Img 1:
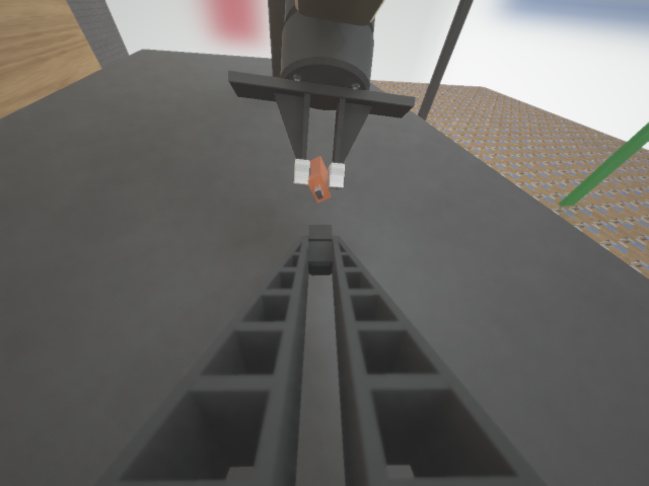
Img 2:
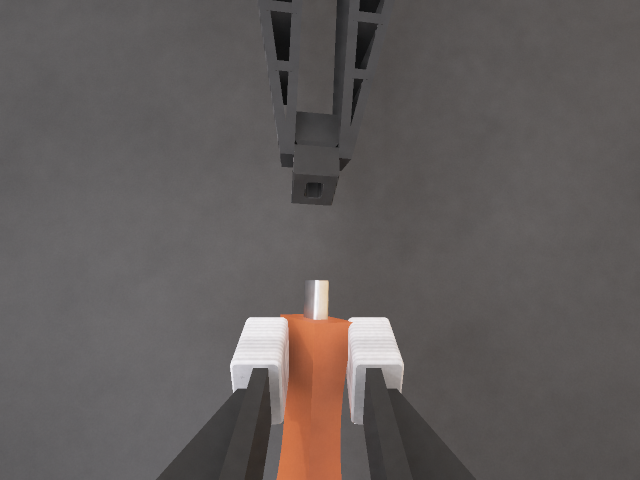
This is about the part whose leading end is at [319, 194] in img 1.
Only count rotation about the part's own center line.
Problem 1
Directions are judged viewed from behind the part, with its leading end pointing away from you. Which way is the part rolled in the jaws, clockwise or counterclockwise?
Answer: Clockwise
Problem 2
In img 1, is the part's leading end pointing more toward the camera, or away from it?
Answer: Toward
